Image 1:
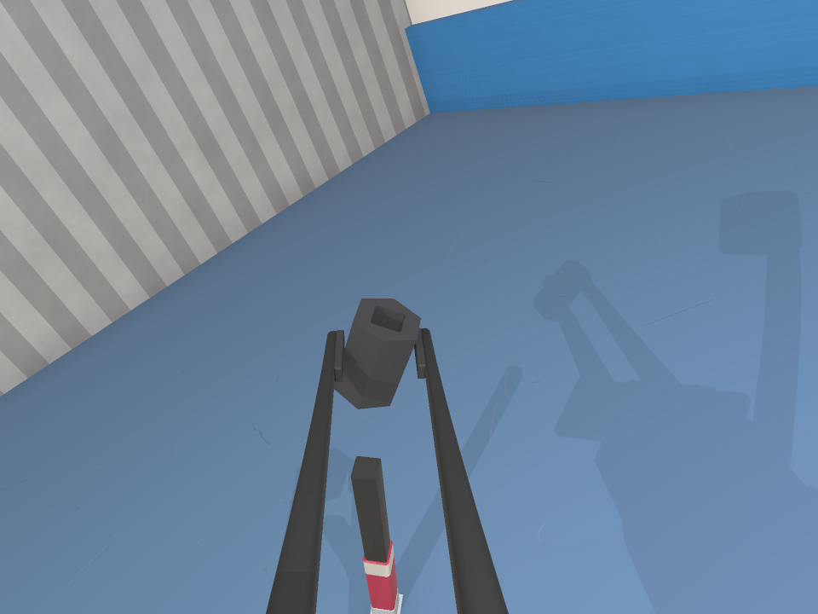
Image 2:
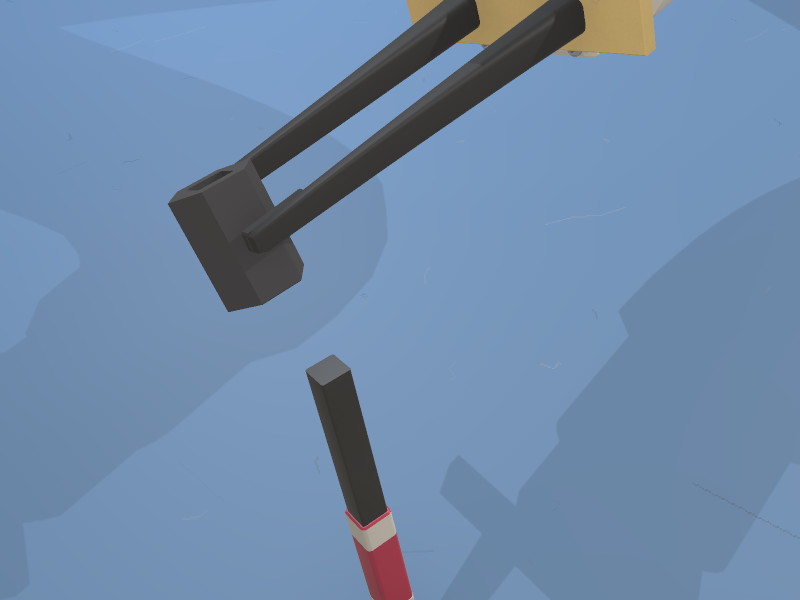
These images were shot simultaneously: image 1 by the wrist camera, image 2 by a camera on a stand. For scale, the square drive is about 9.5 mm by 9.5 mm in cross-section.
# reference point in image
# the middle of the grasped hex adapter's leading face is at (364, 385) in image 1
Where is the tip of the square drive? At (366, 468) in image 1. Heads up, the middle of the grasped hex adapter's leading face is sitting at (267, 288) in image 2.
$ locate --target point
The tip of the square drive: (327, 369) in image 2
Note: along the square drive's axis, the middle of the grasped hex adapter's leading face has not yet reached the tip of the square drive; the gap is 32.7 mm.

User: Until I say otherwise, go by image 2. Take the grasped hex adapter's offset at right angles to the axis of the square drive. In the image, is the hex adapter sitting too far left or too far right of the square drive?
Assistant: Left
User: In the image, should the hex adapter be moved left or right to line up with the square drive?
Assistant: Right
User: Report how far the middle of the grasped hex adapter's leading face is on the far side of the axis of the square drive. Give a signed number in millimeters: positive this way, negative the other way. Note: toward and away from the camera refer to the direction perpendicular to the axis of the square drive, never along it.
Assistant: -3.1
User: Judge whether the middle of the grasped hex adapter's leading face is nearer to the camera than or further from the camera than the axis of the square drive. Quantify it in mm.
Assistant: nearer, 3.1 mm
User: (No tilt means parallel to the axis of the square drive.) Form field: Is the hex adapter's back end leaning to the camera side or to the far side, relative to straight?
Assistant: The back end leans 16.1° to the far side.
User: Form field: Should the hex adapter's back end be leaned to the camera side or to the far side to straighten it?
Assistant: The back end should be leaned 16.1° to the camera side.
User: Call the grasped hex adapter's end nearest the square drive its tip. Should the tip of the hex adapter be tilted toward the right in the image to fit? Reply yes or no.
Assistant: no
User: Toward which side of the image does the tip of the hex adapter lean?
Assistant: Right
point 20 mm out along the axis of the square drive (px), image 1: (360, 432)
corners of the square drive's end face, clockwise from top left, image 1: (356, 455), (381, 458), (376, 480), (350, 477)
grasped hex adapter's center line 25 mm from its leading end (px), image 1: (384, 330)
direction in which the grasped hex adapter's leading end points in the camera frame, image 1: [-0.29, 0.78, 0.56]
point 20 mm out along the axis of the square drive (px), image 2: (311, 311)
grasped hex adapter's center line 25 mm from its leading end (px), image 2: (219, 199)
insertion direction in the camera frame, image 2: [0.17, 0.80, 0.57]
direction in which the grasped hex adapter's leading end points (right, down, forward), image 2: [0.40, 0.85, 0.34]
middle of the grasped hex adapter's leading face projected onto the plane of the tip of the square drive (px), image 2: (297, 386)
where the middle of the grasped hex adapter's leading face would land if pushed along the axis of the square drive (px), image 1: (372, 446)
